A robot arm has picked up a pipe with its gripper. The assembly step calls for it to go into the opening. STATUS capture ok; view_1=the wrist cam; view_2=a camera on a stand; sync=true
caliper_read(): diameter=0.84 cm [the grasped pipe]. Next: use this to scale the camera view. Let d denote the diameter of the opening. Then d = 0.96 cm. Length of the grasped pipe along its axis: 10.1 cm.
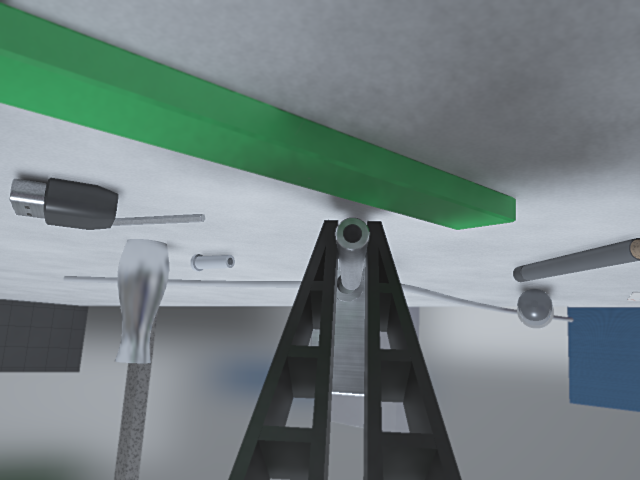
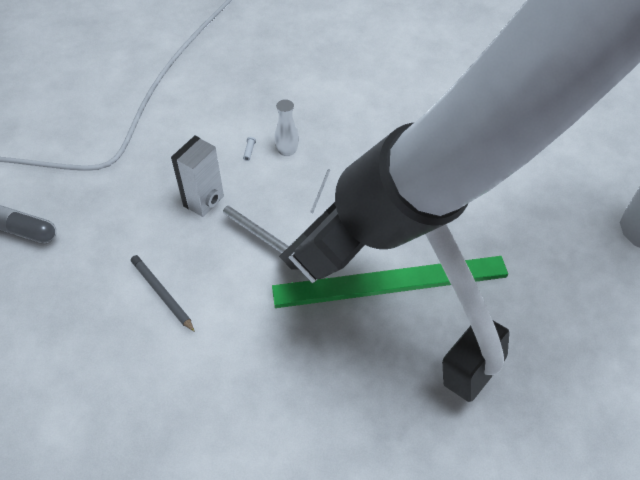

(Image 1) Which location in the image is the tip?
(351, 280)
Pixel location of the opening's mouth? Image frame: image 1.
(346, 283)
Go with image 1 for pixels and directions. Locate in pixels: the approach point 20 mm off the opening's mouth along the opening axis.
(342, 278)
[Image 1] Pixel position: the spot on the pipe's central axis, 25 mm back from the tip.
(351, 272)
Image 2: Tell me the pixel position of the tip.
(226, 209)
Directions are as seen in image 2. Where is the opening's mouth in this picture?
(214, 199)
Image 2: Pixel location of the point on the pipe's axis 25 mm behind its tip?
(247, 224)
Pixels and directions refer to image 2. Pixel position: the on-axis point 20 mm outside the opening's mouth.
(232, 209)
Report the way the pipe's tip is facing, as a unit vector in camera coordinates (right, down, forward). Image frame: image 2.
[-0.78, -0.51, 0.36]
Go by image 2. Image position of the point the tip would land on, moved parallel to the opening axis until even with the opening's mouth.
(212, 201)
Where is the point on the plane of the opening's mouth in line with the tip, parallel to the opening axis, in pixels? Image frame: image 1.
(353, 284)
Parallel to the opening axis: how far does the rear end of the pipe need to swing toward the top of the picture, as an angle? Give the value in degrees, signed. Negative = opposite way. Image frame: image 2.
4.1
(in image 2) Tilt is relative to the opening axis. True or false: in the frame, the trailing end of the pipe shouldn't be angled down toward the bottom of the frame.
True
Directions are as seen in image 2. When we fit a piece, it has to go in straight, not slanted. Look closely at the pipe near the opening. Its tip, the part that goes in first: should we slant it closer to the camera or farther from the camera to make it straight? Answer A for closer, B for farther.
A
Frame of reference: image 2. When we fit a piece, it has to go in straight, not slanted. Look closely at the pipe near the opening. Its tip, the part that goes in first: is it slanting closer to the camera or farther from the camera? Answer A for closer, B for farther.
B
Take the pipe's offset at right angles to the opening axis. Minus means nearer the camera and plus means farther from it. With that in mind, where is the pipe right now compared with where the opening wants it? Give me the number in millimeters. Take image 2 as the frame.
-1.7 mm
